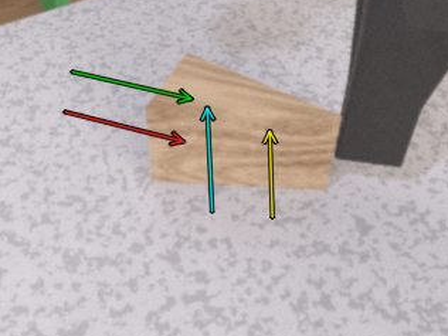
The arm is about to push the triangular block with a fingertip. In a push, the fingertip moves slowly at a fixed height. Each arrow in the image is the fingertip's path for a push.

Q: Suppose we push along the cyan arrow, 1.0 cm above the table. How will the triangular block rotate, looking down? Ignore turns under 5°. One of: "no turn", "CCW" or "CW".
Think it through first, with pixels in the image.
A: The push goes from (212, 211) to (207, 108).
In the image, it goes mostly up.
The center of mass is at (221, 128). Projected to the push's height, it's at (220, 143).
The push's line passes left of the center of mass.
Pushing up, left of the center of mass, turns it clockwise.
Answer: CW
